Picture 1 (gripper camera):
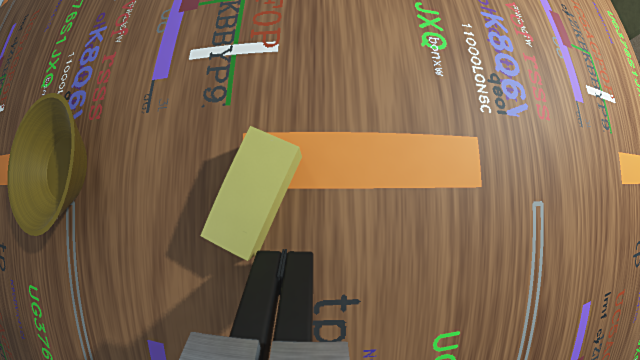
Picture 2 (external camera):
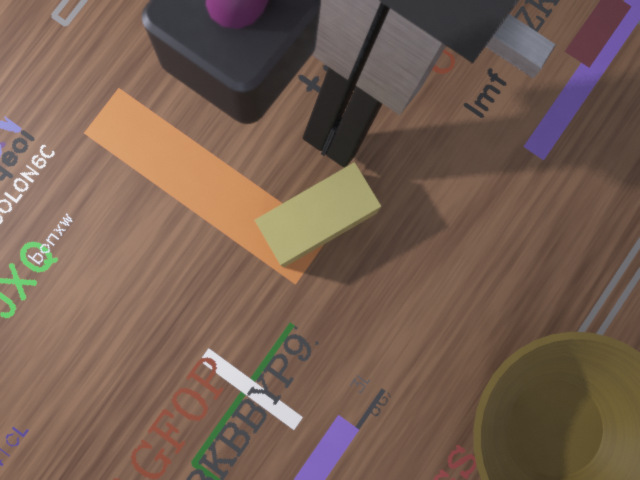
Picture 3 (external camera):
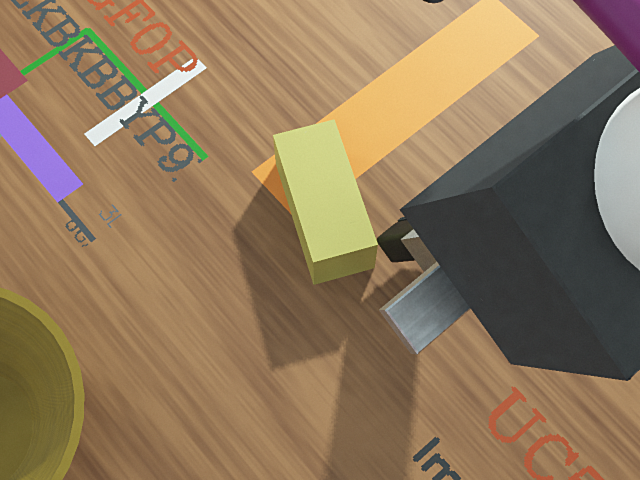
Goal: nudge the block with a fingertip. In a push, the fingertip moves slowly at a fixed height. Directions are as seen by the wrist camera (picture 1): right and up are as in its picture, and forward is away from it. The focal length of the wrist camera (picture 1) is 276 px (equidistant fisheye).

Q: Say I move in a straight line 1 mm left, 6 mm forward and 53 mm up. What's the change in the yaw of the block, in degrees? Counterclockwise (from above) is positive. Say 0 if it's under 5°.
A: 13

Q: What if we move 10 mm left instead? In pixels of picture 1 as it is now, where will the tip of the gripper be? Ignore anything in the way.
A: (265, 258)

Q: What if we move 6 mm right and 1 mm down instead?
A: (297, 261)
